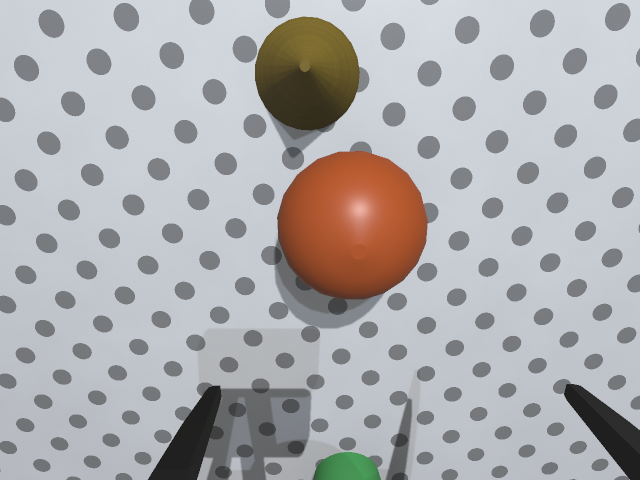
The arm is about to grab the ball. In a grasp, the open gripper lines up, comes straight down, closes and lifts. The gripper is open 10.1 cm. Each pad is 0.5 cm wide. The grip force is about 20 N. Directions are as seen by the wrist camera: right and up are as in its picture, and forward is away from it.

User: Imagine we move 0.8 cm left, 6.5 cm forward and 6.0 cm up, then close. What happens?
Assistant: It's held firmly, and lifts cleanly.

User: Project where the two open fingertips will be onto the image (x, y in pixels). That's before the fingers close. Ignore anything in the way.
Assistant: (240, 204) and (458, 204)

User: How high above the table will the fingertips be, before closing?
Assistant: 3.0 cm
